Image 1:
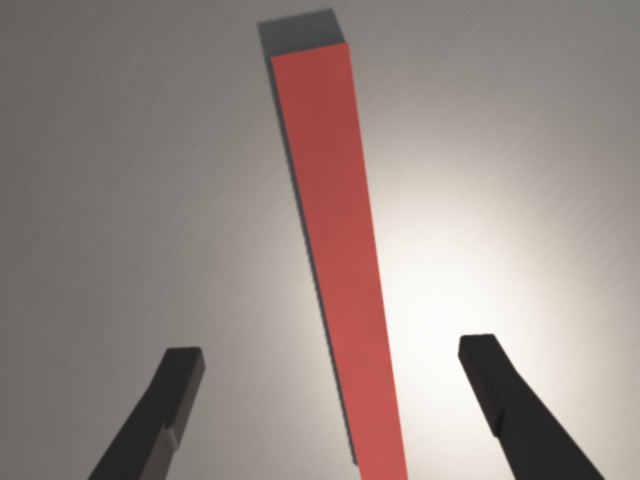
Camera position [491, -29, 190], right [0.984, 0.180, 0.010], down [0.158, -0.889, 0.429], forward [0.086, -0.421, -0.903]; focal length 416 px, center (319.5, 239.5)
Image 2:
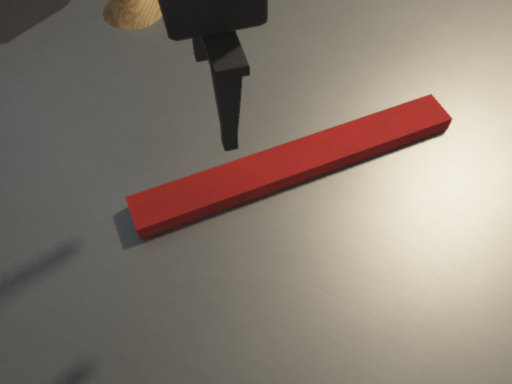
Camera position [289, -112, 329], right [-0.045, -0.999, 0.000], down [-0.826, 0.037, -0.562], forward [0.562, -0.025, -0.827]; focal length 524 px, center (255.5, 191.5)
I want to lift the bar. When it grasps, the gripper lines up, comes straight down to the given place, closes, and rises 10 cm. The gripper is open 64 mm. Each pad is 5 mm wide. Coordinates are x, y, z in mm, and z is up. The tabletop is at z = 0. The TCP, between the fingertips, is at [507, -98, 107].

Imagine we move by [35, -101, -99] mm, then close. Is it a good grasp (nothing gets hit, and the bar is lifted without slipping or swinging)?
Yes.
